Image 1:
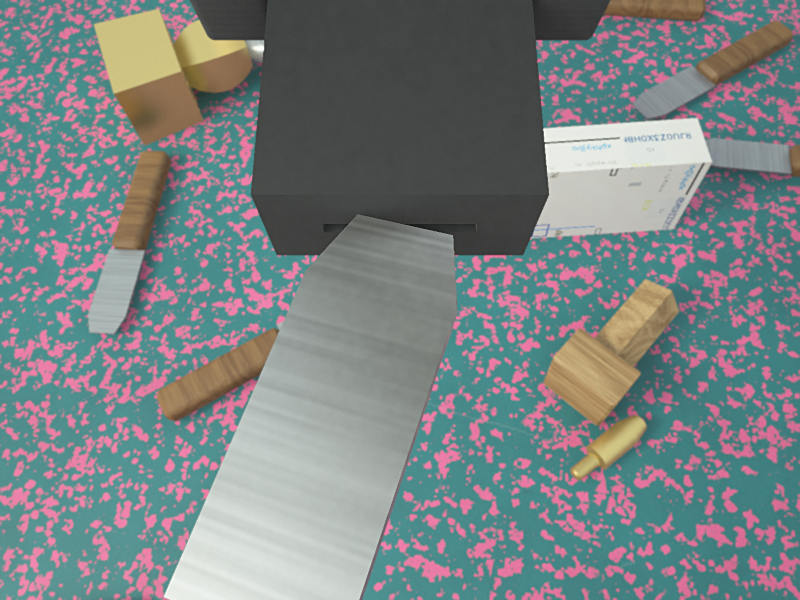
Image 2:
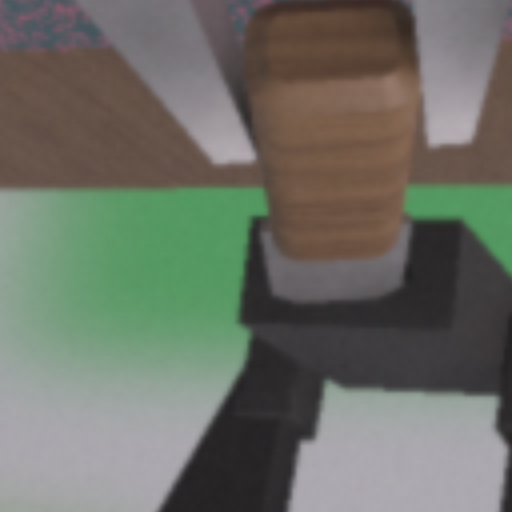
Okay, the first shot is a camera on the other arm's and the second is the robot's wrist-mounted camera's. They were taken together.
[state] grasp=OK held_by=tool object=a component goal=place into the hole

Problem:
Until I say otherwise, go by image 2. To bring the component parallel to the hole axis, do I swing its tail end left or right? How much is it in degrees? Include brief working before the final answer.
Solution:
Tip at x=336, y=298
50 mm back along its center line: x=335, y=200
If it were straight, that would be at x=184, y=180
The difference has a component of 142.3 px right
At about 8.89 px/mm, that's 142.3 / 8.89 = 16.0 mm
Its tail end leans asin(16.0 / 50) = 19° that way, so its tip points left
Final answer: 19° left
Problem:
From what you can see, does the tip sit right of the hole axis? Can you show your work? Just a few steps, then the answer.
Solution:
Tip at x=336, y=298, hole at x=348, y=271
Gap along the axis ≈ 1.8 mm
Pushed straight in, it lands at x=341, y=301
Its miss has a component of 7.0 px left
Scale that way ≈ 7.04 px/mm
Offset = 7.0 / 7.04 = 1.0 mm
Final answer: No
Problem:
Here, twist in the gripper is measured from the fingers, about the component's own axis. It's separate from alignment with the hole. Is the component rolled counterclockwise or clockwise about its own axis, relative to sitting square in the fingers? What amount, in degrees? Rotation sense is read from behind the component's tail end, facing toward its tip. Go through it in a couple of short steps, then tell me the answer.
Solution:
Across its tip, its midline runs from x=296, y=300 to x=377, y=295
Square in the fingers, that would run from x=296, y=300 to x=377, y=295
So it's rolled about 0°
Final answer: 0°
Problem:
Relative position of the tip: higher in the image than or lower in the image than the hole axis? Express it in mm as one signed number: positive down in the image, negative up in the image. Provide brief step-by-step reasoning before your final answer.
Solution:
Tip at x=336, y=298, hole at x=348, y=271
Gap along the axis ≈ 1.8 mm
Pushed straight in, it lands at x=341, y=301
Its miss has a component of 29.3 px down in the image
Scale that way ≈ 7.12 px/mm
Offset = 29.3 / 7.12 = 4.1 mm
Final answer: 4.1
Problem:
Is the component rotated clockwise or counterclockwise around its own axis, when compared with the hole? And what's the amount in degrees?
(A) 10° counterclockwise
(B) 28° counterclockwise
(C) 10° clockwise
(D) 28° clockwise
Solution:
A
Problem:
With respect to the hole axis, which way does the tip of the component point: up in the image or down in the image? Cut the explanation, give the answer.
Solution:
Up
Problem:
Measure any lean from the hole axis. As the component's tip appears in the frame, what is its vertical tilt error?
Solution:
Tip tilted up
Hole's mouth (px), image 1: x=399, y=228
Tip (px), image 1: x=404, y=226
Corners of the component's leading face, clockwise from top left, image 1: x=357, y=214, x=453, y=235, x=453, y=238, x=358, y=217
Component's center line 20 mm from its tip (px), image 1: x=337, y=400
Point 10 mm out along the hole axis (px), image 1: x=399, y=311
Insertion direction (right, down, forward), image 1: [0.00, -0.94, 0.34]
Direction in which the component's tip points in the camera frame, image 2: [0.00, 0.21, 0.98]
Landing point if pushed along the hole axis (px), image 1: x=404, y=210
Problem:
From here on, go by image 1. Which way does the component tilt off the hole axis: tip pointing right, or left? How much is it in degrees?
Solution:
19° right
